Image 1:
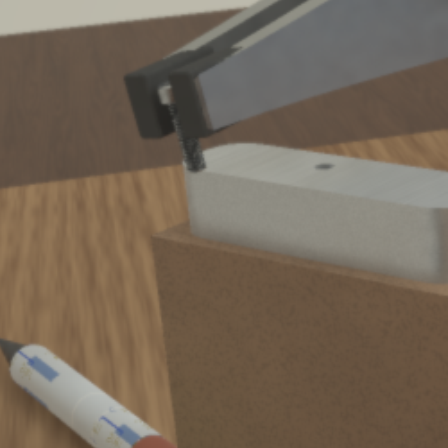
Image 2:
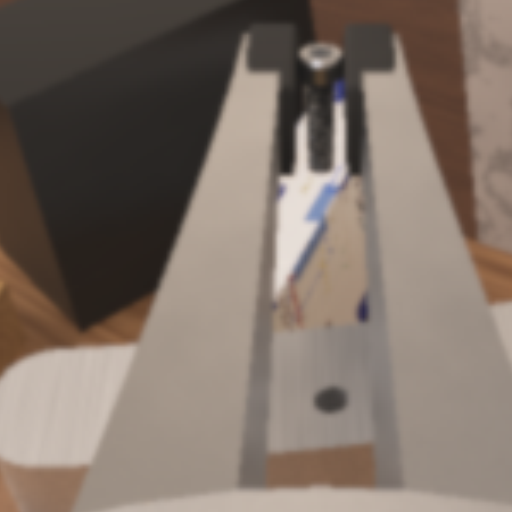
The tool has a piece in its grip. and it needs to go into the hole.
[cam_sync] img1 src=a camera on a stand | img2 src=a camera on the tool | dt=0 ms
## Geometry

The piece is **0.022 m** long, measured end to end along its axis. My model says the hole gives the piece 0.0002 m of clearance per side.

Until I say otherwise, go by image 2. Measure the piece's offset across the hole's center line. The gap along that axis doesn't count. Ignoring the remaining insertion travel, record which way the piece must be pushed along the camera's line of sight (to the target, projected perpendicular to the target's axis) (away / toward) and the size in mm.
Toward, 43.7 mm
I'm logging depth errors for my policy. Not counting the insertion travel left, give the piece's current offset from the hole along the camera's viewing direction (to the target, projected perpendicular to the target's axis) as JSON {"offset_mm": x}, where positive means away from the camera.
{"offset_mm": 43.7}
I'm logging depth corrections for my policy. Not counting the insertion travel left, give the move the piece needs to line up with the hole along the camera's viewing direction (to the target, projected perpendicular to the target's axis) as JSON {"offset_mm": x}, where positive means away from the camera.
{"offset_mm": -43.7}
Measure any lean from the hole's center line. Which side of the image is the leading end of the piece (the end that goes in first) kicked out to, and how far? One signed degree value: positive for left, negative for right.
8°
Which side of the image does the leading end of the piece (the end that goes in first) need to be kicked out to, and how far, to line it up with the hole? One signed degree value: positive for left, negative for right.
-8°
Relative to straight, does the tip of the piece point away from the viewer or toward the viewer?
toward
